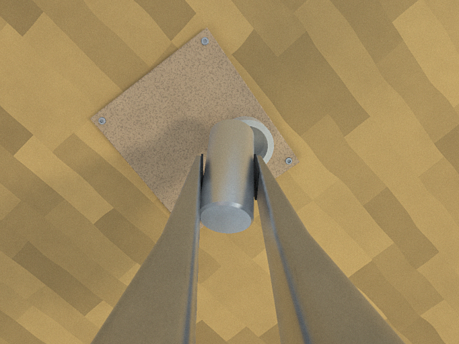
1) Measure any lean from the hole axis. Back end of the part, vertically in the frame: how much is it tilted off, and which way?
29°, down
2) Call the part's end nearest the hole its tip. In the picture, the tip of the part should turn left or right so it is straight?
left
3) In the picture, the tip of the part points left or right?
right
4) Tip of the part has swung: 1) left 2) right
2
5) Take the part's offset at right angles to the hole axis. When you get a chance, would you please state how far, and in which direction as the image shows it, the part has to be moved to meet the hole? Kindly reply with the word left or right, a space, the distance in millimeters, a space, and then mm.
right 10 mm
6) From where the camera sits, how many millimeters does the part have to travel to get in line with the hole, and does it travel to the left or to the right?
10 mm, to the right
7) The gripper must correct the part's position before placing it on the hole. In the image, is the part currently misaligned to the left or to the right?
To the left
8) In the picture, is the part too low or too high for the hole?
It's too high in the picture.
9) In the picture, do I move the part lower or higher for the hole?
Move it lower in the picture.
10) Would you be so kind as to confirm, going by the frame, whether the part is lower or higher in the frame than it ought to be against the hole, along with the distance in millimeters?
Higher, 11 mm
